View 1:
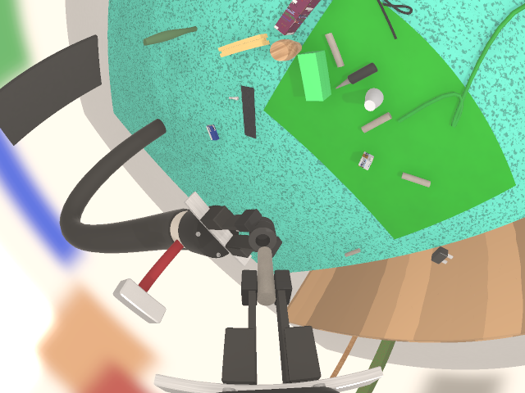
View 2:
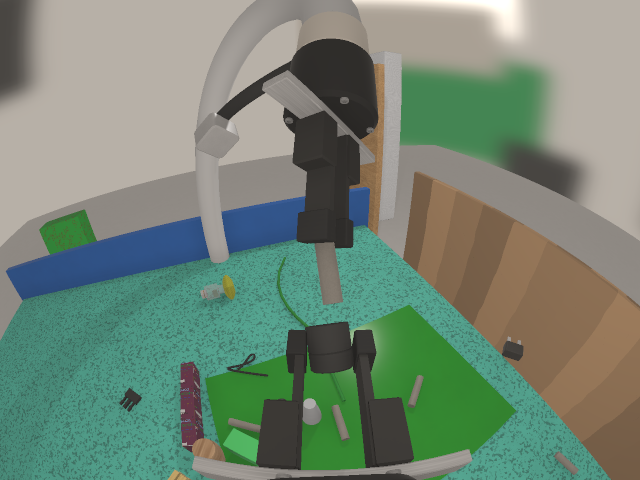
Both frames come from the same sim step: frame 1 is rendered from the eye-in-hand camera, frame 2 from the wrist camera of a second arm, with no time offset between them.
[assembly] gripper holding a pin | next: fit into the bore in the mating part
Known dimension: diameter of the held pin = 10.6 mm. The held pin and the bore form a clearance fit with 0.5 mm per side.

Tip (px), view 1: (264, 252)
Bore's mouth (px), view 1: (262, 240)
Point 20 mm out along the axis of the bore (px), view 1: (263, 253)
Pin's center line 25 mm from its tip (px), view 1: (265, 271)
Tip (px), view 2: (333, 303)
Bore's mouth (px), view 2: (326, 324)
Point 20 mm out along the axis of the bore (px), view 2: (321, 287)
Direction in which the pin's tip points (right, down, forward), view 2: [0.14, 0.96, -0.26]
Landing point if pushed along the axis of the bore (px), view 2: (335, 323)
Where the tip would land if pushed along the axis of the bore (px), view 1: (264, 245)
